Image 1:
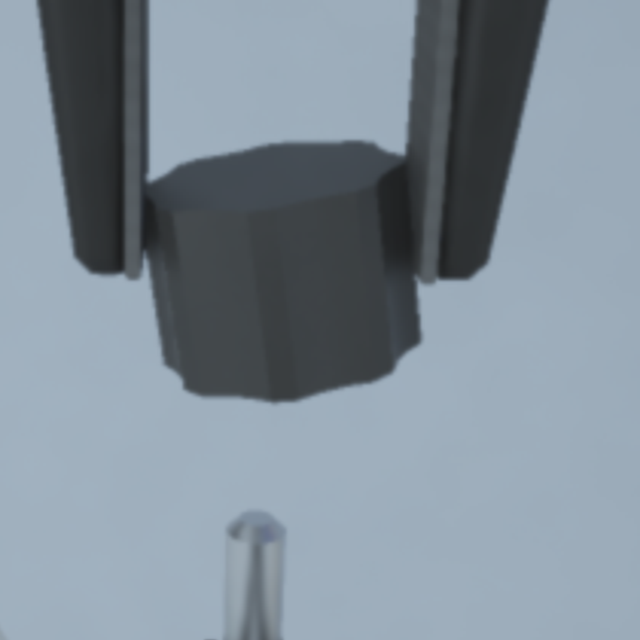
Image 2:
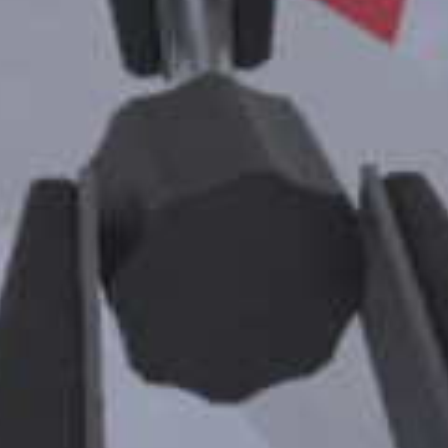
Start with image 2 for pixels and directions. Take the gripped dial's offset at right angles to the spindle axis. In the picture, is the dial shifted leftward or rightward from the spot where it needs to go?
It's shifted leftward.
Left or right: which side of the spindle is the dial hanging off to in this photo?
left
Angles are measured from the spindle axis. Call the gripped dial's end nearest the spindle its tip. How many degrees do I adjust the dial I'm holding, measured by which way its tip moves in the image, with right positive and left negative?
9°
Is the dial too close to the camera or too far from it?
Too close
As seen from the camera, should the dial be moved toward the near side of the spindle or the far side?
far
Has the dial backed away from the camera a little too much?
No
